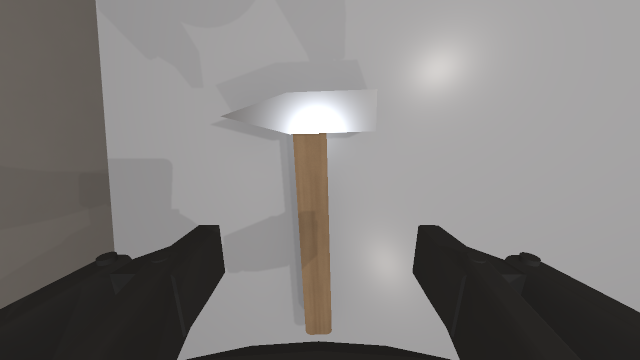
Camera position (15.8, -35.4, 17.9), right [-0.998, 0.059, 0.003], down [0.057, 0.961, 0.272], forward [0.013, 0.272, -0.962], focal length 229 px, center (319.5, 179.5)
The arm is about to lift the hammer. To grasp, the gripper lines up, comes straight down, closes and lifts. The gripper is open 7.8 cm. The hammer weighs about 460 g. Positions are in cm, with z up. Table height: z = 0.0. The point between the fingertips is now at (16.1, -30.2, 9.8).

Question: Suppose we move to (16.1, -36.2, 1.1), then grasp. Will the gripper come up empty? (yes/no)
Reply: yes

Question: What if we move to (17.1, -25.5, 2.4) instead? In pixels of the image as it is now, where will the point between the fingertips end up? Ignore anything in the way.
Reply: (309, 248)

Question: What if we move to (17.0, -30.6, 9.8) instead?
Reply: (296, 241)

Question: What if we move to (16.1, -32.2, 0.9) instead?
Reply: (317, 159)

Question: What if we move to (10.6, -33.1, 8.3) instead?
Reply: (442, 163)
